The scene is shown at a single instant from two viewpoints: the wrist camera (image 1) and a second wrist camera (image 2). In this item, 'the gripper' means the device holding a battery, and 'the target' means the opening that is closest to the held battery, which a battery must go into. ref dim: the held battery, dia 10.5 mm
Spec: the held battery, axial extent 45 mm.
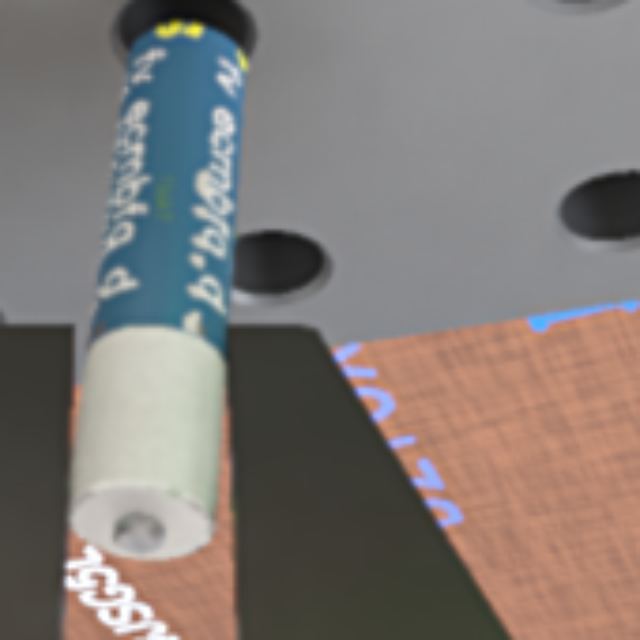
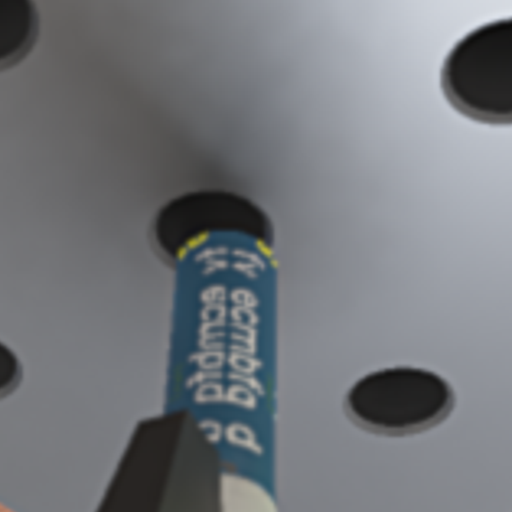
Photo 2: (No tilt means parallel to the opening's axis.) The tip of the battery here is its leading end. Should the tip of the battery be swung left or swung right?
It should be swung left.

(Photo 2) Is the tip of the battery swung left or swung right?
It's swung right.

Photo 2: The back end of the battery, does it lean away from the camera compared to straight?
No

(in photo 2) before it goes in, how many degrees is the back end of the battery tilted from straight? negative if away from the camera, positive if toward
+5°

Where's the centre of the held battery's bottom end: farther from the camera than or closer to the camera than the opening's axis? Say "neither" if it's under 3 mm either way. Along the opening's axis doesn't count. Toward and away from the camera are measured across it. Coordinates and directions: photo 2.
neither

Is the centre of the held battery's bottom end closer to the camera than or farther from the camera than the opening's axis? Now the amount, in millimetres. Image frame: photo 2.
Closer, 0.5 mm

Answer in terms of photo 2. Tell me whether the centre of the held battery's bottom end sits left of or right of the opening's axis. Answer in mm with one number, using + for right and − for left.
1.7
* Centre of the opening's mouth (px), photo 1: [183, 37]
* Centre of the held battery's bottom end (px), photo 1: [187, 63]
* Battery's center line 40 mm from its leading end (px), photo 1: [145, 472]
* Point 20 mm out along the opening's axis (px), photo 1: [187, 210]
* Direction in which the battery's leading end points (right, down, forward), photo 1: [0.09, -0.66, 0.74]
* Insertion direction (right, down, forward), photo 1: [0.00, -0.67, 0.74]
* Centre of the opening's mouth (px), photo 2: [210, 235]
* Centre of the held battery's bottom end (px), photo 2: [226, 266]
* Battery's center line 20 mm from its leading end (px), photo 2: [219, 413]
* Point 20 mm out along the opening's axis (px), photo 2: [209, 386]
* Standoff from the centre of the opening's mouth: 4.9 mm
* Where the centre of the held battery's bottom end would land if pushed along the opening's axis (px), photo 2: [226, 232]
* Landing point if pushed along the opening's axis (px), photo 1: [186, 23]
